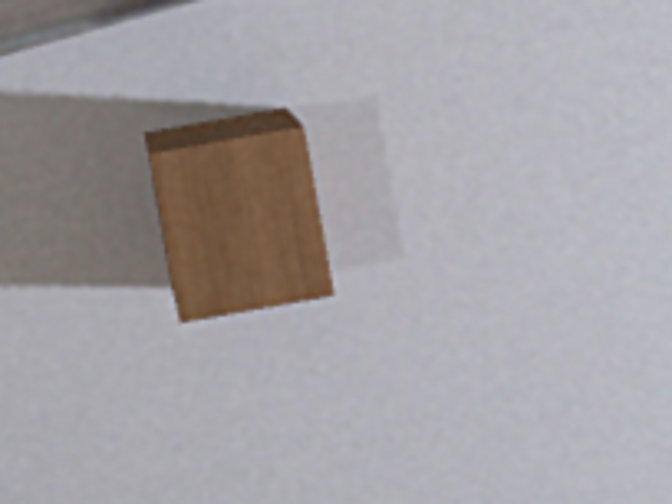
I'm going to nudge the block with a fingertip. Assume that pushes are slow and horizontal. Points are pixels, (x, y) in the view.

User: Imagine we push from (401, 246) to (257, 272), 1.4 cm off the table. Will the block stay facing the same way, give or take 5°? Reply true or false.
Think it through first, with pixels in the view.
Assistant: In the view, it goes mostly left.
The center of mass is at (235, 210). Projected to the push's height, it's at (232, 205).
The push's line passes below the center of mass.
Pushing left, below the center of mass, turns it clockwise.
Answer: false
